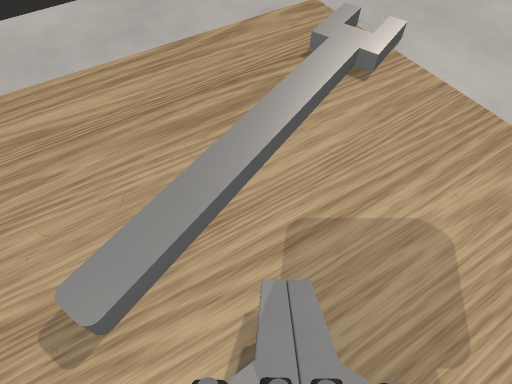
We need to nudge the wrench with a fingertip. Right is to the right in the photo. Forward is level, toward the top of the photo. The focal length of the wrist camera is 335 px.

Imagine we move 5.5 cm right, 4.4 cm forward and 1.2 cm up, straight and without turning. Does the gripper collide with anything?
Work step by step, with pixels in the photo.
Path of the gripper's tip: [285, 291] to [421, 170]
Height above the table: 0.6 cm to 1.8 cm
Nothing is in the way.
Answer: No.
